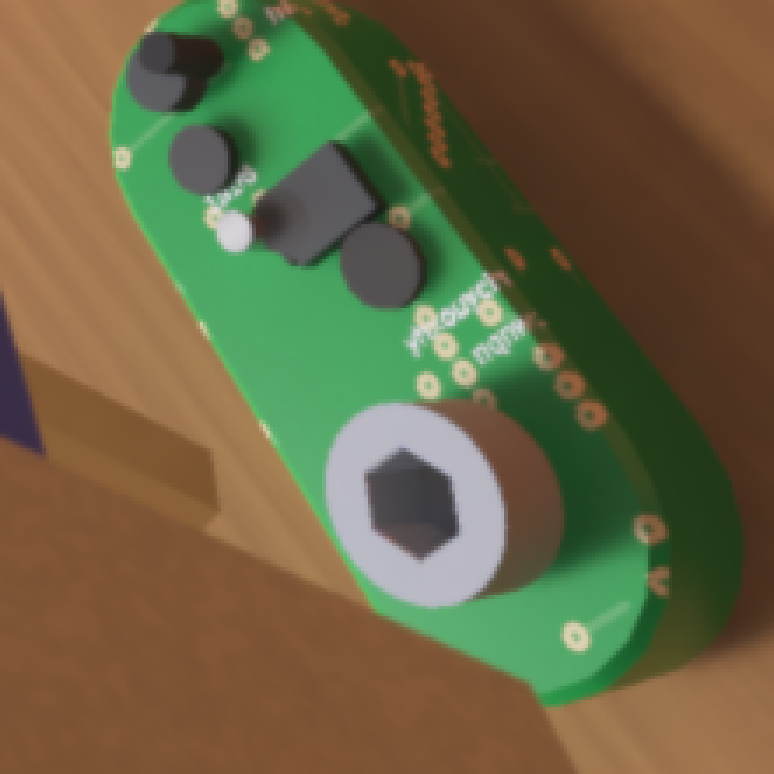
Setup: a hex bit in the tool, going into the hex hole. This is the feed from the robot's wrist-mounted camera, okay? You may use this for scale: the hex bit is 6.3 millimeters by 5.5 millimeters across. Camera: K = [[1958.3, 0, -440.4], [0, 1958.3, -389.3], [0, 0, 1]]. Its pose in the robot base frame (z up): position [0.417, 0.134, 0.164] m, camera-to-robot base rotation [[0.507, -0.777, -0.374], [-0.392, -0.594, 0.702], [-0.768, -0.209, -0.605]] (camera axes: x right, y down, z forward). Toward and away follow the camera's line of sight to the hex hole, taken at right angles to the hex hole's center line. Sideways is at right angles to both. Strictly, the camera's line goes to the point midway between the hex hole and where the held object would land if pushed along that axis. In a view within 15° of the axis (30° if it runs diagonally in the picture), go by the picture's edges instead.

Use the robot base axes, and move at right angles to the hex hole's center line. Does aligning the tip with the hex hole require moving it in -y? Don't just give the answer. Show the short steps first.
Move down in the image ≈ 2.1 mm, along [-0.47, -0.88, 0.00]
Move away from the camera ≈ 9.5 mm, along [-0.88, 0.47, 0.00]
y: 2.1 × -0.88 + 9.5 × 0.47 = 2.6 mm
Answer: no

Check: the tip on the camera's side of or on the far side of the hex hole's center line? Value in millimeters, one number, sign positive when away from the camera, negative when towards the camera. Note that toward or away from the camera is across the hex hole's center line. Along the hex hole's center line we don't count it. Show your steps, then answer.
Tip at (174,492), hex hole at (412,503)
Gap along the axis ≈ 41.5 mm
Pushed straight in, it lands at (533,453)
Its miss has a component of 132.1 px towards the camera
Scale that way ≈ 13.87 px/mm
Offset = 132.1 / 13.87 = 9.5 mm
Answer: -9.5

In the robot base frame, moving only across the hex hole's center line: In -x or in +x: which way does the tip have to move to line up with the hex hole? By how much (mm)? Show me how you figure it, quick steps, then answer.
Move down in the image ≈ 2.1 mm, along [-0.47, -0.88, 0.00]
Move away from the camera ≈ 9.5 mm, along [-0.88, 0.47, 0.00]
x: 2.1 × -0.47 + 9.5 × -0.88 = -9.3 mm
Answer: 9.3 mm -x

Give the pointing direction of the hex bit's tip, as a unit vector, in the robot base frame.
[-0.21, -0.23, -0.95]

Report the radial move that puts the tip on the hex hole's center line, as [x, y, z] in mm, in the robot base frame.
[-9.4, 2.6, 0.0]

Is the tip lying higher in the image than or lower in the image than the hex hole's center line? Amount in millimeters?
2.1 mm higher

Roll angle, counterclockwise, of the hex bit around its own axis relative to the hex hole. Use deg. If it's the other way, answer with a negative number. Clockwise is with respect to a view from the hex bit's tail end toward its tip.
12

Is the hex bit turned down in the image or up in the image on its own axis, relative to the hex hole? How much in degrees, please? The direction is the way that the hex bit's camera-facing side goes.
12° up

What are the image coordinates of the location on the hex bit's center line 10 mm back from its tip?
(66,439)

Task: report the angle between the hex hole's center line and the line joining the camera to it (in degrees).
29

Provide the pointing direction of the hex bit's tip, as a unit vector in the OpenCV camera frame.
[0.71, 0.50, 0.49]

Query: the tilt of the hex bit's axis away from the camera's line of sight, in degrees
34

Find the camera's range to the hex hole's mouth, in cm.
16.1 cm

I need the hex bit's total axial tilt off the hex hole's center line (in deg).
18
